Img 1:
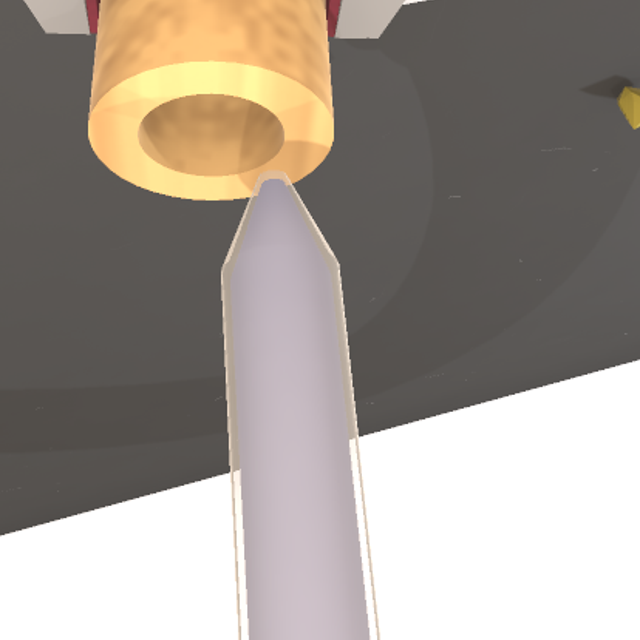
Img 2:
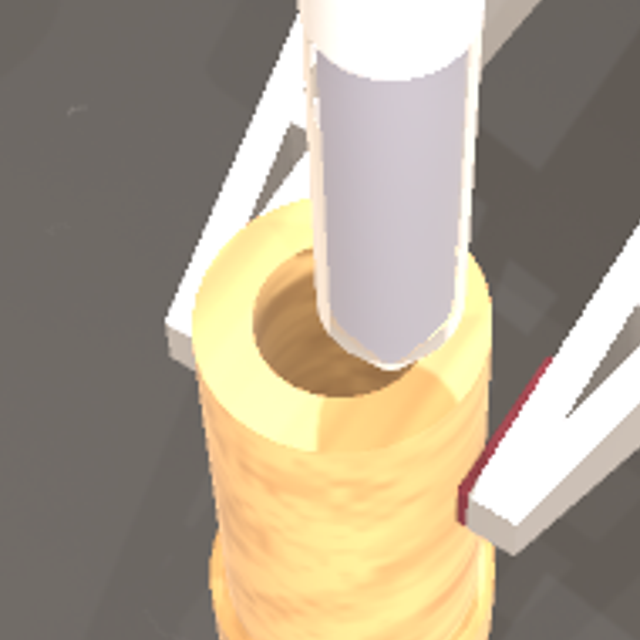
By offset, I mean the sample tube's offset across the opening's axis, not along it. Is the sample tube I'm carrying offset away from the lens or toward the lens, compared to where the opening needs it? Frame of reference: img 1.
It's offset away from the lens.
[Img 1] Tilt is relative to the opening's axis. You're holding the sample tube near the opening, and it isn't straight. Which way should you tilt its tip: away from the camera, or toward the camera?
away
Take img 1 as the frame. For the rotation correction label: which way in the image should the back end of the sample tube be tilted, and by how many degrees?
Left, 3°
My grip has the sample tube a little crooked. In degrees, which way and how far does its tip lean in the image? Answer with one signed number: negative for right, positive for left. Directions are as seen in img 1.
3°
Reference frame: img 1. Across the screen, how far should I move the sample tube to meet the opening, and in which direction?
6 mm to the left
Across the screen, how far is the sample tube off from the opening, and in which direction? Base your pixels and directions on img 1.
6 mm to the right
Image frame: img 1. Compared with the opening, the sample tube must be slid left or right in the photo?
Left
